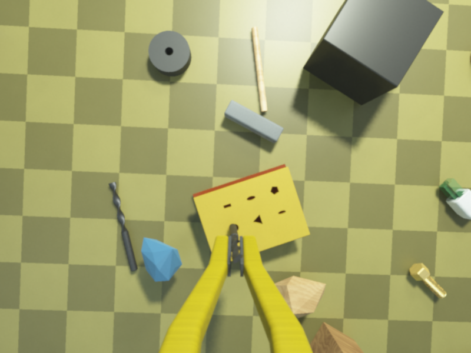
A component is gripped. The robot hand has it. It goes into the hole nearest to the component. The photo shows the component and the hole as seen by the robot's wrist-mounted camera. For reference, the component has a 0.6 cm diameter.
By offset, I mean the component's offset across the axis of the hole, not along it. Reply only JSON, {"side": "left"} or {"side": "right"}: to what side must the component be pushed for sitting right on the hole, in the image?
{"side": "right"}
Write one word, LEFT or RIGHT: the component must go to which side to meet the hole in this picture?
RIGHT
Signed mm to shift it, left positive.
-1.6 mm
